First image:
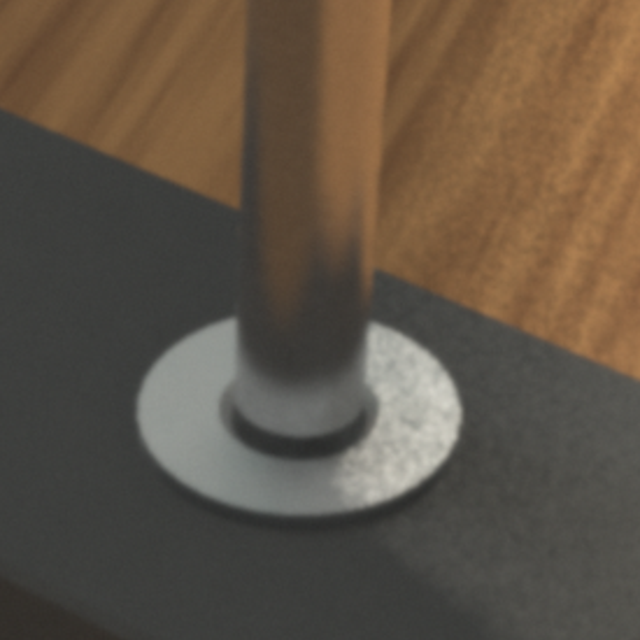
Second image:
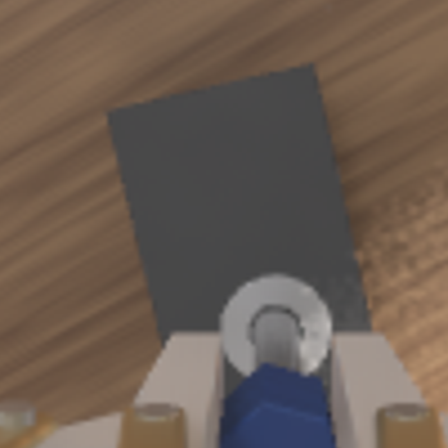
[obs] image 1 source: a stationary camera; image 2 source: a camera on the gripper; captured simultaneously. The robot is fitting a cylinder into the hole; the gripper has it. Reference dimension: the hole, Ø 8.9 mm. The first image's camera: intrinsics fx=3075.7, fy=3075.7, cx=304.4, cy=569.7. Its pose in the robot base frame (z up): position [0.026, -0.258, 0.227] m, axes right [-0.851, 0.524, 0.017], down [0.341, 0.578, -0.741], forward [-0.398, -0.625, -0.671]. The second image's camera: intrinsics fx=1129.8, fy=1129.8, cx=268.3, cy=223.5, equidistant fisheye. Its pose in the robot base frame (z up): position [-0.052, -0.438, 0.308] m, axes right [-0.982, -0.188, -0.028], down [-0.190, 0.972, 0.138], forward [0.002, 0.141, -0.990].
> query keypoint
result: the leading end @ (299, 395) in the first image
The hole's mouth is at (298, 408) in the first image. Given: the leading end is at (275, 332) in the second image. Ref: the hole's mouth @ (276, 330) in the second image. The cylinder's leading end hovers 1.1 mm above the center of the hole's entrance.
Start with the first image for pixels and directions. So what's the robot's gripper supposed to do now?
It's lined up and straight, so guide it straight in.

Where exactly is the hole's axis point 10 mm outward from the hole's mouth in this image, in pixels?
(301, 285)

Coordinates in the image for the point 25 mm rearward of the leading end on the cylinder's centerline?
(315, 63)

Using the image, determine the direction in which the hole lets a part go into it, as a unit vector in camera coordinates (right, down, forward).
[-0.02, 0.74, 0.67]

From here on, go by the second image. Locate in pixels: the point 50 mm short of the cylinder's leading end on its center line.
(277, 413)

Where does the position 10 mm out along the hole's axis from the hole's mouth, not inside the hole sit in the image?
(274, 343)

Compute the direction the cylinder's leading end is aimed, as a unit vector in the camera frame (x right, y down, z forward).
[0.00, -0.14, 0.99]

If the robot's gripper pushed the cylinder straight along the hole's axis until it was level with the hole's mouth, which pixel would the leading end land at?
(276, 330)

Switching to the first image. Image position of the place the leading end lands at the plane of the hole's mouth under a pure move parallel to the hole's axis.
(299, 408)

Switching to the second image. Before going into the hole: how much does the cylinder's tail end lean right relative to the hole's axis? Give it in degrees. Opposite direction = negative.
2

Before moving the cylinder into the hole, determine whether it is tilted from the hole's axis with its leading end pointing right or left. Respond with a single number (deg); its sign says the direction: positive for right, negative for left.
-2
